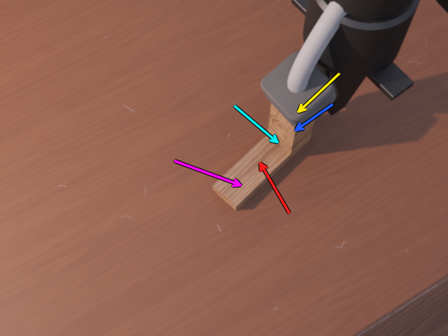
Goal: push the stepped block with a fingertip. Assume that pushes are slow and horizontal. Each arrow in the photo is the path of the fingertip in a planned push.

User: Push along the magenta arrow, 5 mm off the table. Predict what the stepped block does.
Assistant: It slides, and turns counterclockwise by about 25° (seen from above).

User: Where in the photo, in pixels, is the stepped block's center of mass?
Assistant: [280, 135]

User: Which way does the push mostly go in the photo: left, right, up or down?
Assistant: right

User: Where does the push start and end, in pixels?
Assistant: From [175, 161] to [240, 185]
